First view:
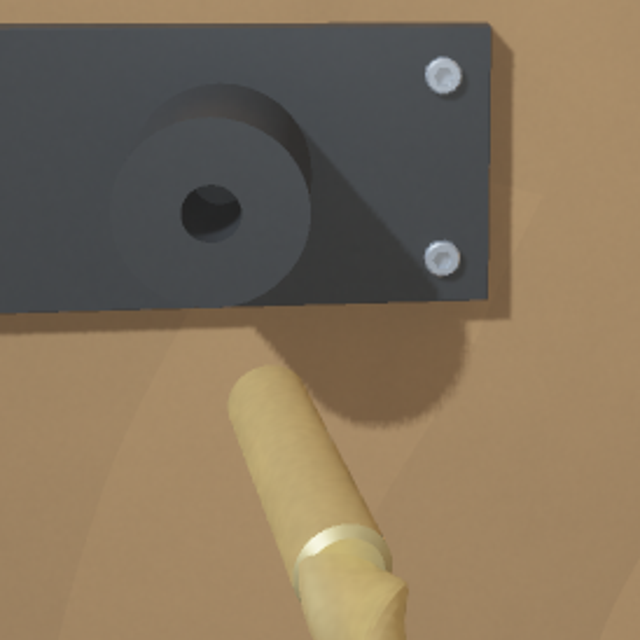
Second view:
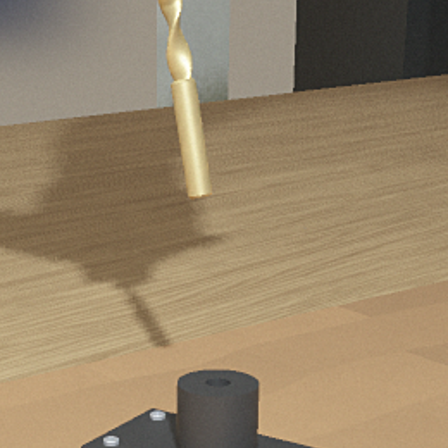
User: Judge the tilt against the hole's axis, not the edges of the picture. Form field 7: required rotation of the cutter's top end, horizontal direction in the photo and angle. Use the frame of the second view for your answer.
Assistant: Right, 9.4°
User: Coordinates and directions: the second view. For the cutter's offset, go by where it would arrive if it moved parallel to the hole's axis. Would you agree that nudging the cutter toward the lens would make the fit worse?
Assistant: No
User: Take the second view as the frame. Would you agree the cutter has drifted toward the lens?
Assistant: No
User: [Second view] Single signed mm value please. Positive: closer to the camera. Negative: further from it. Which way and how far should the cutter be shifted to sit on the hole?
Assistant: 5
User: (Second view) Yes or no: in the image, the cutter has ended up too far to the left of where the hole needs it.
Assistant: Yes
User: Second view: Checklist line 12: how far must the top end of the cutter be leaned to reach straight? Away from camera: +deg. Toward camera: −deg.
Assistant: -5.7°
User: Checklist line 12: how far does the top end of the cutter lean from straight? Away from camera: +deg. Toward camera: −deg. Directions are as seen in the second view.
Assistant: 5.7°
